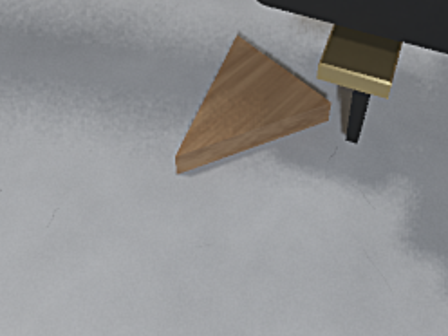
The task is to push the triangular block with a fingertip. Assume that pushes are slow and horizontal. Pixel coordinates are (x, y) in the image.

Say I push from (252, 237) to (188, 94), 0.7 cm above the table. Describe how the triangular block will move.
It slides, and turns clockwise by about 50° (seen from above).
